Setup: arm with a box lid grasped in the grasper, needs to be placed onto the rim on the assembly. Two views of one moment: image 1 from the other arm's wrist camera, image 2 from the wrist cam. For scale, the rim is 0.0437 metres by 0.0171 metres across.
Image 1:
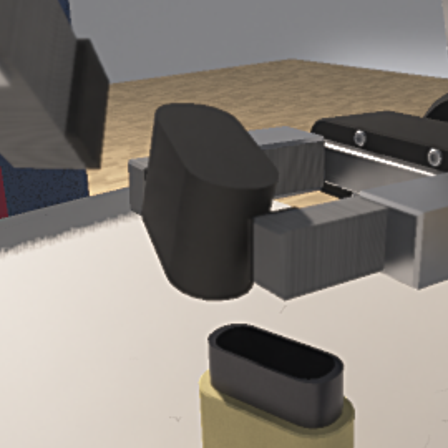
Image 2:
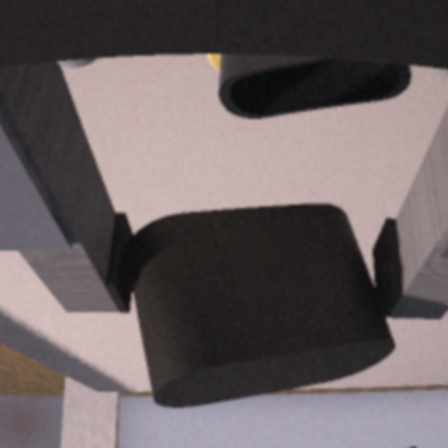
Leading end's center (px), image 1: [195, 246]
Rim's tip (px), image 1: [273, 351]
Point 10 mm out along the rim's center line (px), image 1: [272, 320]
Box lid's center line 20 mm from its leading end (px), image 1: [206, 183]
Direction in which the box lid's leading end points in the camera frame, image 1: [-0.21, 0.86, 0.46]
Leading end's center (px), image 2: [240, 237]
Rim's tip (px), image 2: [314, 86]
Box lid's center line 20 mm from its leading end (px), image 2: [264, 319]
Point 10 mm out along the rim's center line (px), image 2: [316, 120]
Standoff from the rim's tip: 31.4 mm
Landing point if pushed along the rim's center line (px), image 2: [242, 124]
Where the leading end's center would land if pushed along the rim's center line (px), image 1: [200, 345]
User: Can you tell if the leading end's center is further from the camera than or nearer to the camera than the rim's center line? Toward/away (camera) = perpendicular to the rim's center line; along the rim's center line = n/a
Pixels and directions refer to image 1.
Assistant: Further
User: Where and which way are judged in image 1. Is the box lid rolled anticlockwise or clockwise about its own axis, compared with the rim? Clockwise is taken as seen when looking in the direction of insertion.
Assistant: Clockwise
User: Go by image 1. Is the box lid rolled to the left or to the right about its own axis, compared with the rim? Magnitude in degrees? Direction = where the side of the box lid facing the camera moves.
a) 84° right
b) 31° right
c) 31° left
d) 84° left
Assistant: c
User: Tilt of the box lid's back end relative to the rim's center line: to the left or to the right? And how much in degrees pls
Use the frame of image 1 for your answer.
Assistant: 12° right
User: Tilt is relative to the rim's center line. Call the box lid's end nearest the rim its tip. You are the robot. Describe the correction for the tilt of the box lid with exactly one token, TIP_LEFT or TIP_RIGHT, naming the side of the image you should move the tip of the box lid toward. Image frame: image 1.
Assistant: TIP_RIGHT
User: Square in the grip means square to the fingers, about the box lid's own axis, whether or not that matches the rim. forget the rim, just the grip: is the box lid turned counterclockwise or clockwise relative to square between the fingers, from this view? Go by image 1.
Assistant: clockwise
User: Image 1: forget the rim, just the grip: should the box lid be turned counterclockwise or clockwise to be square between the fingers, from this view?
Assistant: counterclockwise
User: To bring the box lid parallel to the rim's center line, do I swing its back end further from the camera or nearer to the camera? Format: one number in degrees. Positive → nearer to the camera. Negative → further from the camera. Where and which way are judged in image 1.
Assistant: -10
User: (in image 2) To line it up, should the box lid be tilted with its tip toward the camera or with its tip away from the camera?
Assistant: Tilt it 4° with its tip toward the camera.
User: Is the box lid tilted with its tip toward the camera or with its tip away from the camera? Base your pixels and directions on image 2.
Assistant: It's tilted 4° with its tip away from the camera.
